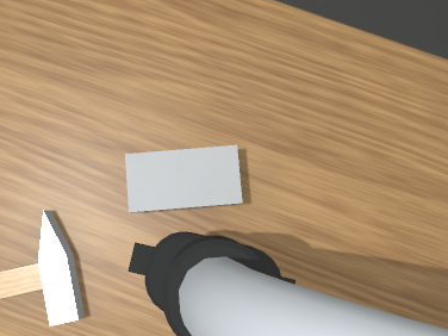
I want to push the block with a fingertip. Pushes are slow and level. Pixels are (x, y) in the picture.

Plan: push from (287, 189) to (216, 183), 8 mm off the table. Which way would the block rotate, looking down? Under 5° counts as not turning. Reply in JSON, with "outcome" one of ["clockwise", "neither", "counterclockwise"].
{"outcome": "neither"}
